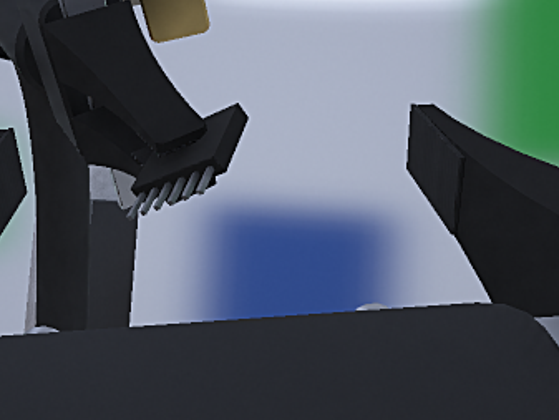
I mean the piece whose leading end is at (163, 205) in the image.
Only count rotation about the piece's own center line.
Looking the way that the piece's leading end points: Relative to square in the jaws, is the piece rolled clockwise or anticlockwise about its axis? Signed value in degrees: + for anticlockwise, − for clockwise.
-26
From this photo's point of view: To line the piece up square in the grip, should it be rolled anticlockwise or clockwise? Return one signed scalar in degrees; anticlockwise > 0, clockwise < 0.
-26
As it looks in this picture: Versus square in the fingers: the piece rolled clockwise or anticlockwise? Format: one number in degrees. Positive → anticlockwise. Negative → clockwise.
26
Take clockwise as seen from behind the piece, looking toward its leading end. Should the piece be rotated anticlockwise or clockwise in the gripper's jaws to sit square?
anticlockwise
